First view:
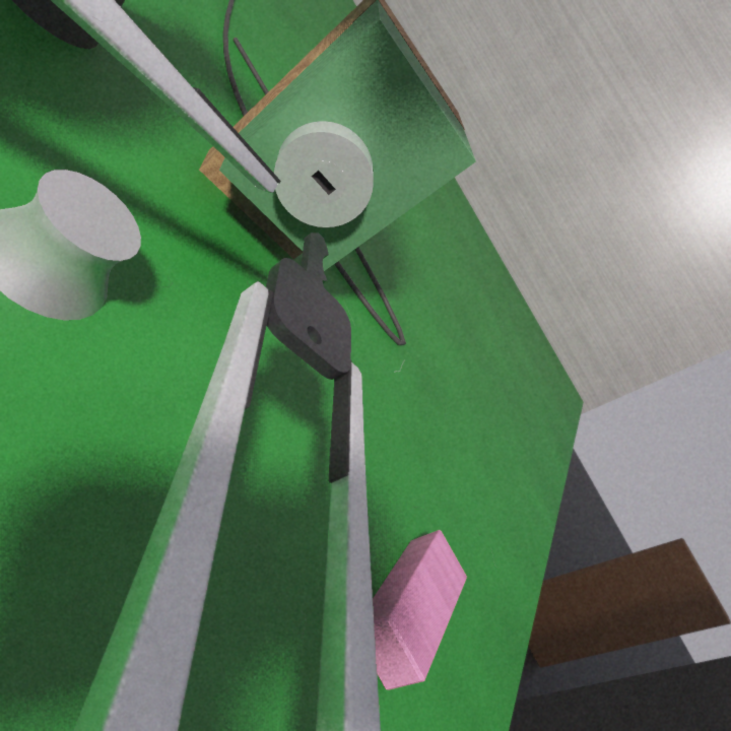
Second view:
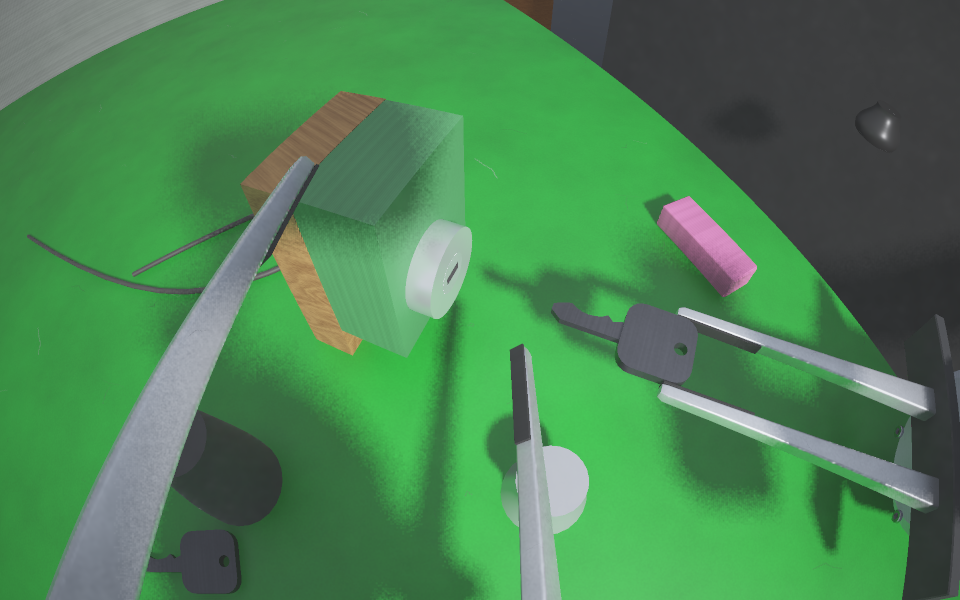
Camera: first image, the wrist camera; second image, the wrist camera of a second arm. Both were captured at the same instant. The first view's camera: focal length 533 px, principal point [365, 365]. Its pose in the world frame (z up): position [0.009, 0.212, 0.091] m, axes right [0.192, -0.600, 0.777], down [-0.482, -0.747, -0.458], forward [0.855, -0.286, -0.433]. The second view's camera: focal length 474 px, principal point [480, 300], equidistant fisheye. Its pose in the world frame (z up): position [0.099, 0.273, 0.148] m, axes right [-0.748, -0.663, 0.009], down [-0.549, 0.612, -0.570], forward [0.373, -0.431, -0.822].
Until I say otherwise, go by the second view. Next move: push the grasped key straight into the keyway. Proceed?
Yes. It's lined up and straight, so slide it straight in.

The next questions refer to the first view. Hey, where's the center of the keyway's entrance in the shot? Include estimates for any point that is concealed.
[323, 182]

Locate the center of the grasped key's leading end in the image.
[317, 238]

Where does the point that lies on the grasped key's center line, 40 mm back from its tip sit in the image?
[307, 349]

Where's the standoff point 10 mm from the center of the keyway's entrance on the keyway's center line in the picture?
[321, 199]

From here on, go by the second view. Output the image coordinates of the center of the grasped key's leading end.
[552, 307]

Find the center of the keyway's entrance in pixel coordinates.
[452, 273]

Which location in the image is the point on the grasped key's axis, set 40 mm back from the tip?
[688, 355]

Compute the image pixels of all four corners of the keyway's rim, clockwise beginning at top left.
[457, 261], [458, 267], [447, 285], [446, 279]

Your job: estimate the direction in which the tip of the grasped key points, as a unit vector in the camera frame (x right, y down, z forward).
[-0.92, -0.32, 0.23]

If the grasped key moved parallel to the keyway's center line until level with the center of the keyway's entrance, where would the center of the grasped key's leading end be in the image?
[452, 273]

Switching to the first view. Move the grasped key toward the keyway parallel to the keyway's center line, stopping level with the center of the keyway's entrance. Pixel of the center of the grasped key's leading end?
[324, 182]

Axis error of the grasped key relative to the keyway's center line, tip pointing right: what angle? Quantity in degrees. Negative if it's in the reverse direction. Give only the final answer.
0

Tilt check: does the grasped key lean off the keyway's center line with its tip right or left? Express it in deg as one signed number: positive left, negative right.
0
